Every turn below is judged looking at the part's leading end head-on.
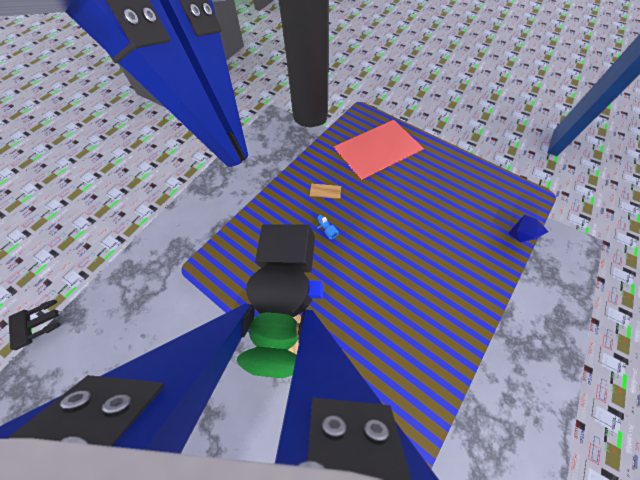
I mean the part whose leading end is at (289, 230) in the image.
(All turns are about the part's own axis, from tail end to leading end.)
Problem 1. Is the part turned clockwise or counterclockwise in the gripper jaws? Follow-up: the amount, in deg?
Clockwise, 12°
